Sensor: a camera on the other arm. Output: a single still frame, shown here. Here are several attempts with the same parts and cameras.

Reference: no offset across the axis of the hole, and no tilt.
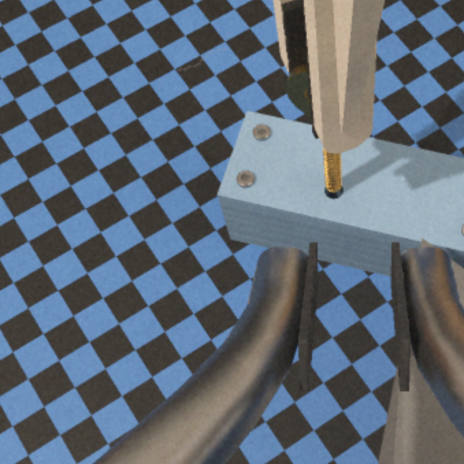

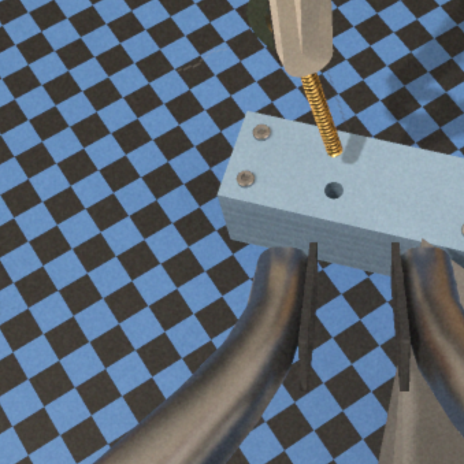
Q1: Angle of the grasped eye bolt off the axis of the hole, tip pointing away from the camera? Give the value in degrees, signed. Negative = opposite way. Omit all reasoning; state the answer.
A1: -17

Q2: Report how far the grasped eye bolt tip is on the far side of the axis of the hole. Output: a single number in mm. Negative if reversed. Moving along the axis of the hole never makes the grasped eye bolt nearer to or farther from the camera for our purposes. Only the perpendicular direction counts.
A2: +6.5

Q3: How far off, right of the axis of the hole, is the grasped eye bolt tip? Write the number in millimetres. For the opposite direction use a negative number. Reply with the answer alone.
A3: +0.8

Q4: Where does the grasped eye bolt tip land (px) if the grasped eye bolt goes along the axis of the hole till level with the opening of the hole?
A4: (335, 166)

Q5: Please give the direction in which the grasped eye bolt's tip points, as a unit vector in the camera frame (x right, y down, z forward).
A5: [0.24, 0.62, 0.74]

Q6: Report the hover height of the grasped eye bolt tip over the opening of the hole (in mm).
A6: 7.0 mm

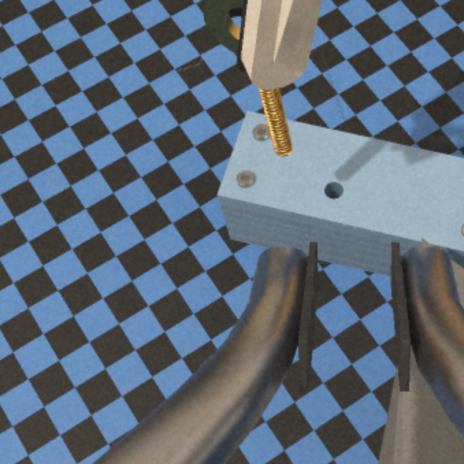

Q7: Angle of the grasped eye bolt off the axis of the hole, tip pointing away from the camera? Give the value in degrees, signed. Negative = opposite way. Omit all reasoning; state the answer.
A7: -6

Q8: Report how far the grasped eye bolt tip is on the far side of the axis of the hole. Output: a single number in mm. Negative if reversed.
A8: -3.0

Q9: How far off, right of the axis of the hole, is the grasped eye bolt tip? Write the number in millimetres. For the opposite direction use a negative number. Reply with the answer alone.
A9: -10.4

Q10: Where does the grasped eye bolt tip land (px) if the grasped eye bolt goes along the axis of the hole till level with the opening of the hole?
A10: (291, 205)

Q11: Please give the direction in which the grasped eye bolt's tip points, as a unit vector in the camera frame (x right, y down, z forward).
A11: [0.07, 0.48, 0.88]

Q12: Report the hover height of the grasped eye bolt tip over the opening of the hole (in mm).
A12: 25.7 mm

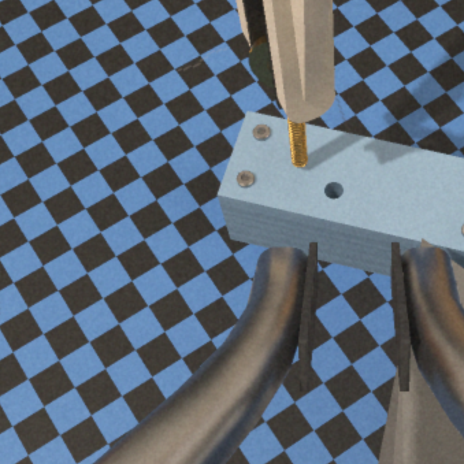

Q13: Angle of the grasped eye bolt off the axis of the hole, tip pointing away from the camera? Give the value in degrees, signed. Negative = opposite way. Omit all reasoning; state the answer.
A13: 0

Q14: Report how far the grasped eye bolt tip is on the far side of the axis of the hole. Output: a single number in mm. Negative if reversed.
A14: +7.0

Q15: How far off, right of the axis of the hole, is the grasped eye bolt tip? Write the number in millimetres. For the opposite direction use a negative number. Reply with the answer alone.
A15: -7.6

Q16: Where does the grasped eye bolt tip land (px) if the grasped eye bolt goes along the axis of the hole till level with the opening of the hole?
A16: (300, 167)

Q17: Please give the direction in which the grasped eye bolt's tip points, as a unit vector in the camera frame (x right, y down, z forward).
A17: [-0.01, 0.40, 0.91]

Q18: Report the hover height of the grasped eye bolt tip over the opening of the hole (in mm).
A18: 3.1 mm

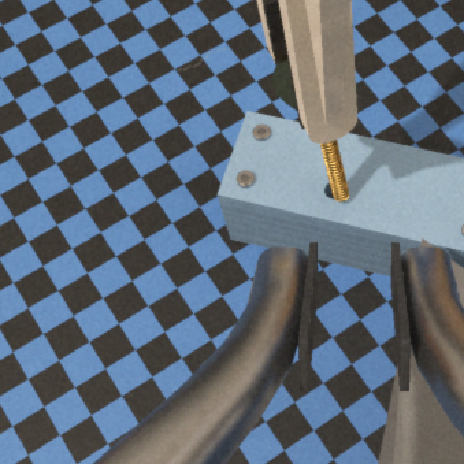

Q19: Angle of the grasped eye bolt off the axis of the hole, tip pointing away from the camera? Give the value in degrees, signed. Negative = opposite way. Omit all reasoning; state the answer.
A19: -9

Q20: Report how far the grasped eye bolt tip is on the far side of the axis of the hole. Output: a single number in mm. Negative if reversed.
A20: -2.4

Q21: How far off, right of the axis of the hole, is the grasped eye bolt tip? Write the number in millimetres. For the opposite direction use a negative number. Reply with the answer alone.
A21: +1.8

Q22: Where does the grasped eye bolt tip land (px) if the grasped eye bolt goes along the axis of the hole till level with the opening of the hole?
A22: (341, 199)

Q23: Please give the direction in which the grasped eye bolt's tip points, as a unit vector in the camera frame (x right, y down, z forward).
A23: [0.13, 0.53, 0.84]

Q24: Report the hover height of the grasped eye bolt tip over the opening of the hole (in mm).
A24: 1.7 mm

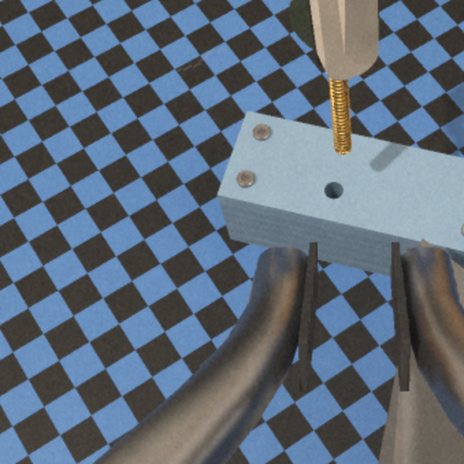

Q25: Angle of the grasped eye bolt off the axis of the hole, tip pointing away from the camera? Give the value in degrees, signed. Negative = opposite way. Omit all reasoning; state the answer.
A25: -9

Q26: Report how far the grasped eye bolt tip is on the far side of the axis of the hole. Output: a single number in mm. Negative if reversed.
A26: +1.3

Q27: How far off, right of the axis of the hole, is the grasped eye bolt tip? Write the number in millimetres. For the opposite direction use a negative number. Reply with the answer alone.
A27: +2.5

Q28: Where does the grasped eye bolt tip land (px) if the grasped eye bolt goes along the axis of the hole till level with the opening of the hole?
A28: (344, 185)

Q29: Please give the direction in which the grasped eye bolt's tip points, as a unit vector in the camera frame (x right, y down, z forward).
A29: [0.03, 0.53, 0.85]

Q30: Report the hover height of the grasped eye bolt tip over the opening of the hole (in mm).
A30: 17.1 mm

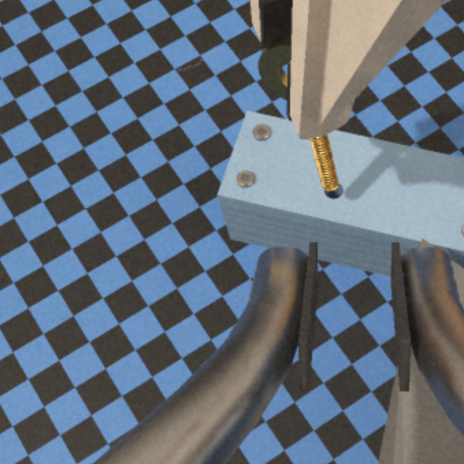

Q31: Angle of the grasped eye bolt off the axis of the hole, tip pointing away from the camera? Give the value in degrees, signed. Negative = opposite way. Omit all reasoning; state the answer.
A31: -6

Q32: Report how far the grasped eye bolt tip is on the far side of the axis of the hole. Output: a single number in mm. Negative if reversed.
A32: -4.2

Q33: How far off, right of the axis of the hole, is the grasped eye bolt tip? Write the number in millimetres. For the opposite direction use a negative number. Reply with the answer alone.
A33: -0.7

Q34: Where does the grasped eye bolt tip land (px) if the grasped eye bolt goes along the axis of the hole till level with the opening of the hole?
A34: (331, 206)

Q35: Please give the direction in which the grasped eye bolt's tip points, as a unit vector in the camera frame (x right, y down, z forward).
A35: [0.11, 0.49, 0.87]

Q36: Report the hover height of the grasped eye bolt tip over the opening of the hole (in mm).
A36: 10.5 mm

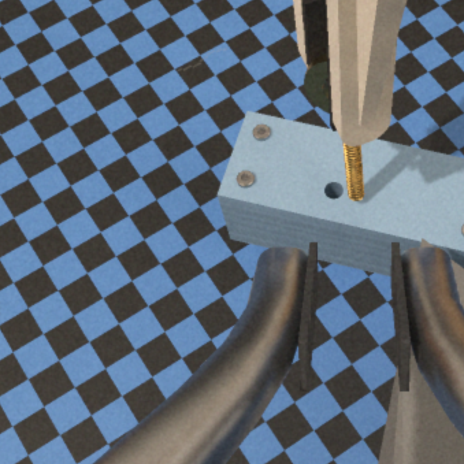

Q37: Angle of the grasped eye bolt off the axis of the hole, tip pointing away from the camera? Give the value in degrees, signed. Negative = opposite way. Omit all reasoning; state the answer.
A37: -7

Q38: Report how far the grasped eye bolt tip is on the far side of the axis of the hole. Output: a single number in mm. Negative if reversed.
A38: -2.8

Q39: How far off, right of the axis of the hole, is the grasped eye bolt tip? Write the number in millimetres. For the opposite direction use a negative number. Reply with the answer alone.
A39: +5.3

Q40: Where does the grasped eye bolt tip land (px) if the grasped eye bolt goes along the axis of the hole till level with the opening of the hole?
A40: (356, 200)

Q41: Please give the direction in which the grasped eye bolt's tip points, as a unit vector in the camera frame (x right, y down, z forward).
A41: [0.05, 0.50, 0.87]

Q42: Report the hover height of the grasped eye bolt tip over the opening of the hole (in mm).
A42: 2.8 mm
